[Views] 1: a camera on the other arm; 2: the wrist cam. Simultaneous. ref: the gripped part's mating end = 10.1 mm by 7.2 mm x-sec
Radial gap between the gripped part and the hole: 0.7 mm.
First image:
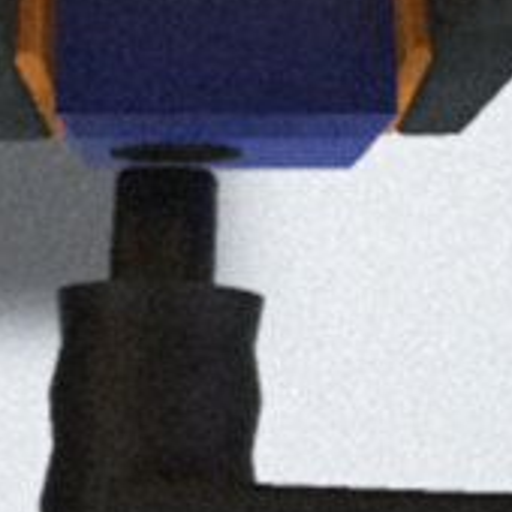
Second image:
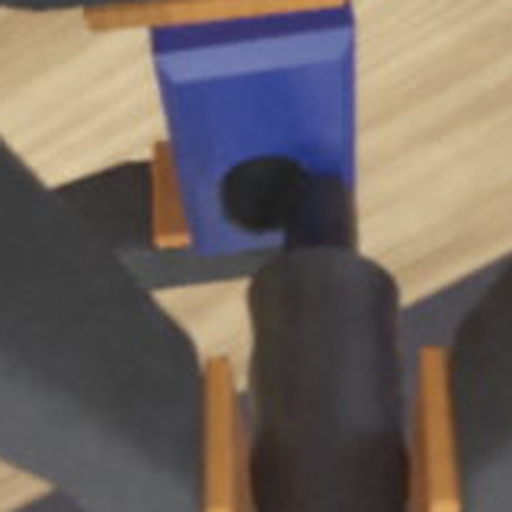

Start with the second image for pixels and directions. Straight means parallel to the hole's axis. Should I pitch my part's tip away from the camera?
Yes.
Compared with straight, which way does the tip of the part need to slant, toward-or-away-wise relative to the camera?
Away from the camera
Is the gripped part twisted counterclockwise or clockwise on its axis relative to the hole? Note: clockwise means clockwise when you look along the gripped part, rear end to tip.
counterclockwise
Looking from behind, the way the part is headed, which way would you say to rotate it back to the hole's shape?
Clockwise.
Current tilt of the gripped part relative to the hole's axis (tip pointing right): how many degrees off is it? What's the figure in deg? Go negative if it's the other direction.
+7
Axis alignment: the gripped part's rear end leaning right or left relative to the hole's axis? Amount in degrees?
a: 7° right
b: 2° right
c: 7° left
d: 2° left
c
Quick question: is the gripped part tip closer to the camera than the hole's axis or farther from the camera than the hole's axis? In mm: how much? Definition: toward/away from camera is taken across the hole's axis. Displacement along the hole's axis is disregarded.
1.2 mm farther
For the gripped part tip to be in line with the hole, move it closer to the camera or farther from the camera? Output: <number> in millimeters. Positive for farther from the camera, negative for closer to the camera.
-1.2
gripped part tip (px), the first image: (167, 175)
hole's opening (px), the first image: (176, 153)
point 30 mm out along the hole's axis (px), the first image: (175, 502)
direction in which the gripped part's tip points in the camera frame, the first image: [0.04, -0.94, 0.33]
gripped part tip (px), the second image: (320, 202)
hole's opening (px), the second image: (265, 196)
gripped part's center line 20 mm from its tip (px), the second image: (326, 378)
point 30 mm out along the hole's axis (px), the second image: (305, 459)
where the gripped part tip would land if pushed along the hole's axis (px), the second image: (318, 194)
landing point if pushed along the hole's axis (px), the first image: (167, 165)
